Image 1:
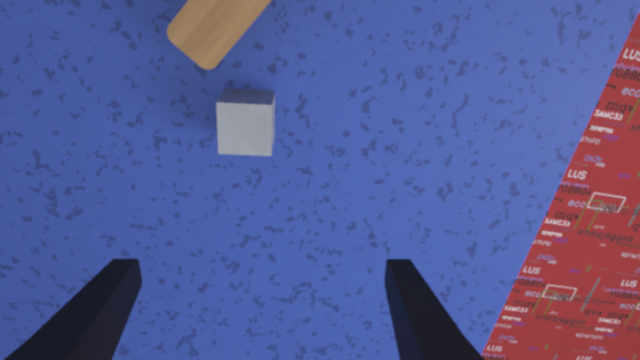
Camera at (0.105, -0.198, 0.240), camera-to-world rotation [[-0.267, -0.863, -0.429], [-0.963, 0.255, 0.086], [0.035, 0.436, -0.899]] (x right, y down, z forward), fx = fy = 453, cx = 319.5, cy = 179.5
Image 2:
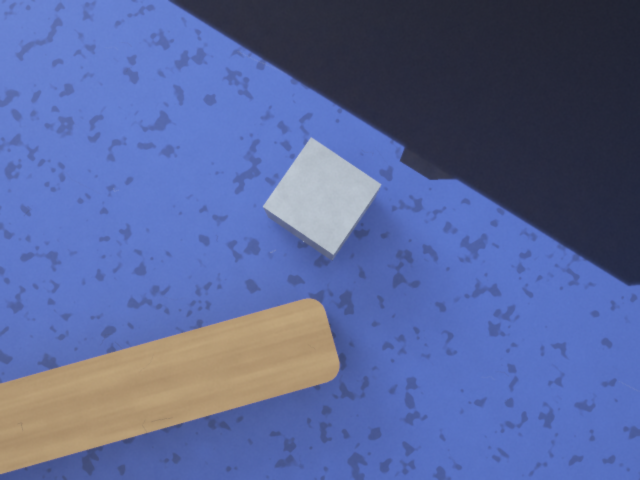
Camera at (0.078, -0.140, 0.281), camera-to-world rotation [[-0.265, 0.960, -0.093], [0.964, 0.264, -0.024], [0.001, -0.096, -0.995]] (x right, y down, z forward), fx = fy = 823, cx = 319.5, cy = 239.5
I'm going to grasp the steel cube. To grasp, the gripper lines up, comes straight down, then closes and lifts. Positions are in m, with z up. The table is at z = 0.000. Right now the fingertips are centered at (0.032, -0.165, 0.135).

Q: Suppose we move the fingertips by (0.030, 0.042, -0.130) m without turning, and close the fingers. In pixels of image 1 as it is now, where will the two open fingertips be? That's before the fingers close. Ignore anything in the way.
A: (120, 90) and (254, 92)

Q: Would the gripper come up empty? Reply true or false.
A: true
